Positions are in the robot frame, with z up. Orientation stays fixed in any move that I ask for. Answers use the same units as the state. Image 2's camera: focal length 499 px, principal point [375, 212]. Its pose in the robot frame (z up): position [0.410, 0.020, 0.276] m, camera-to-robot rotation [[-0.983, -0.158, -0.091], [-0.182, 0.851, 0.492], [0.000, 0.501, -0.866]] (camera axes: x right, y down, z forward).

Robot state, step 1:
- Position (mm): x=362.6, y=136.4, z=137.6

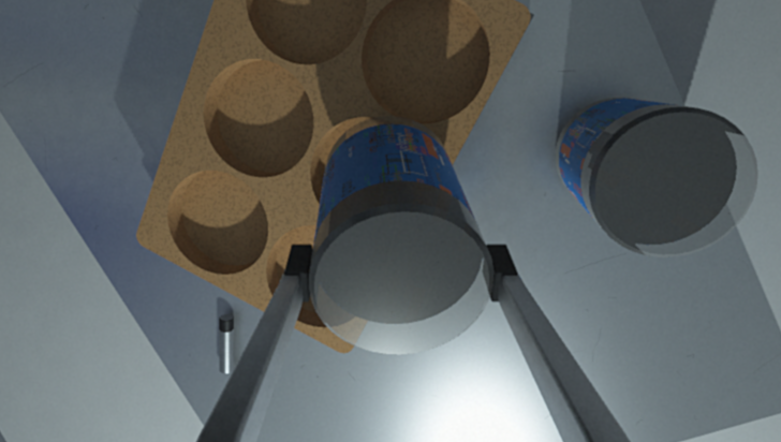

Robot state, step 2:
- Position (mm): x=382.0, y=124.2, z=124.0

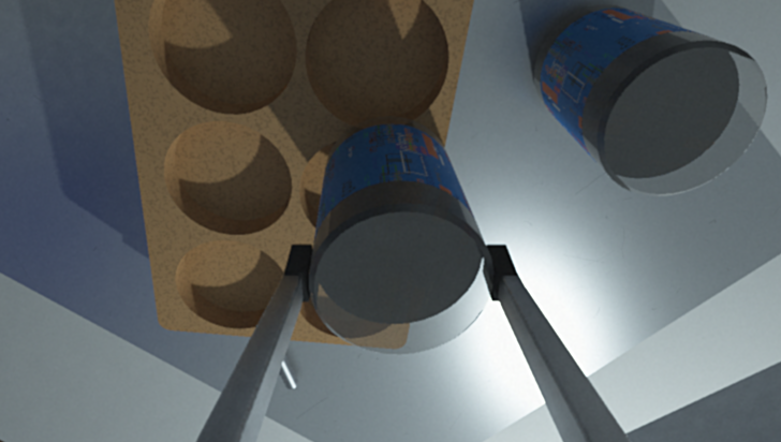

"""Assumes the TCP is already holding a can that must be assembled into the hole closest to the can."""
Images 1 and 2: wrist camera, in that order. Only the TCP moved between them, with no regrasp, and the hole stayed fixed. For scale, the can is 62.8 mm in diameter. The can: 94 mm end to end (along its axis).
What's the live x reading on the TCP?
382.0
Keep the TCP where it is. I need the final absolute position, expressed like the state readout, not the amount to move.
x=382.0, y=124.2, z=124.0
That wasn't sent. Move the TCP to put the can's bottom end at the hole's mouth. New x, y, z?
x=392.7, y=138.4, z=122.5
